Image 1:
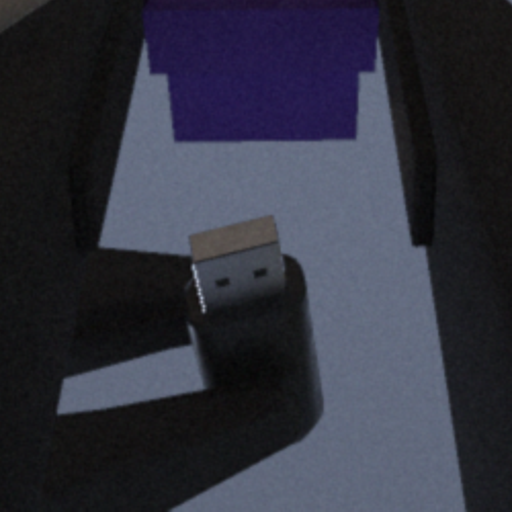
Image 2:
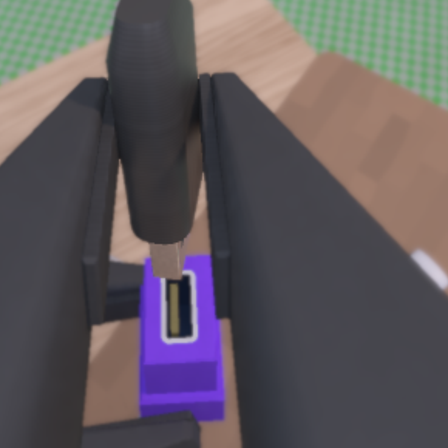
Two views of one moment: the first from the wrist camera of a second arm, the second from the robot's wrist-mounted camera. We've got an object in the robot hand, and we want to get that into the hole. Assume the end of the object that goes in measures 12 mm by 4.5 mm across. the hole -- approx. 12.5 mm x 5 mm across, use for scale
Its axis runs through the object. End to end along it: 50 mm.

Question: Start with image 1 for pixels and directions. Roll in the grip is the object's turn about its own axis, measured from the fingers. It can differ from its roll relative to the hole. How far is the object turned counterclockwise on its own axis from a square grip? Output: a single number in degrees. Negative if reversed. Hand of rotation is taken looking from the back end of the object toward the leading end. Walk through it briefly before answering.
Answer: Across its leading end, its midline runs from x=190, y=248 to x=276, y=226
Square in the fingers, that would run from x=190, y=240 to x=277, y=234
So it's rolled about 12° clockwise
So: -12
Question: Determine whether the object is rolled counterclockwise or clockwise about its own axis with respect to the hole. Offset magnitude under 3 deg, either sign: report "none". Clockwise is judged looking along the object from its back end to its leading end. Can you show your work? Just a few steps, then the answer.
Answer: Across its leading end, its midline runs from x=190, y=248 to x=276, y=226
Matched to the hole, that would run from x=190, y=240 to x=277, y=234
So it's rolled about 11° clockwise
So: Clockwise
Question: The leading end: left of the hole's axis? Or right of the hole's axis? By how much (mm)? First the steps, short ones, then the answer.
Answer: Leading end at x=233, y=237, hole at x=265, y=96
Gap along the axis ≈ 28.7 mm
Pushed straight in, it lands at x=224, y=98
Its miss has a component of 41.2 px left
Scale that way ≈ 8.33 px/mm
Offset = 41.2 / 8.33 = 4.9 mm
So: Left, 4.9 mm
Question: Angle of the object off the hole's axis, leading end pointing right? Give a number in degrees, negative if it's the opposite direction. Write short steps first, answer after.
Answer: Leading end at x=233, y=237
30 mm back along its center line: x=258, y=359
If it were straight, that would be at x=241, y=352
The difference has a component of 17.1 px right
At about 6.6 px/mm, that's 17.1 / 6.6 = 2.6 mm
Its back end leans asin(2.6 / 30) = 5° that way, so its leading end points left
So: -5
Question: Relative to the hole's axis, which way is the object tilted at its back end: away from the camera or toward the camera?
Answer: Toward
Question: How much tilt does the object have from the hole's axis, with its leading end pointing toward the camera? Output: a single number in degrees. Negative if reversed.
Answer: -3
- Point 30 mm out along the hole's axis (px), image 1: x=270, y=240
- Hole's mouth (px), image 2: x=178, y=305
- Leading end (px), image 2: x=173, y=246
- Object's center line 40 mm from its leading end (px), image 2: x=153, y=56
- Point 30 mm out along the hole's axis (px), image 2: x=174, y=214
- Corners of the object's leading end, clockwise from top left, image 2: x=167, y=214, x=193, y=217, x=181, y=281, x=152, y=277
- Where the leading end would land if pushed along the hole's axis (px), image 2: x=177, y=331
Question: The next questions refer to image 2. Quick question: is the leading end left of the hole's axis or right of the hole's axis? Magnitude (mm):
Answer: Left, 0.4 mm
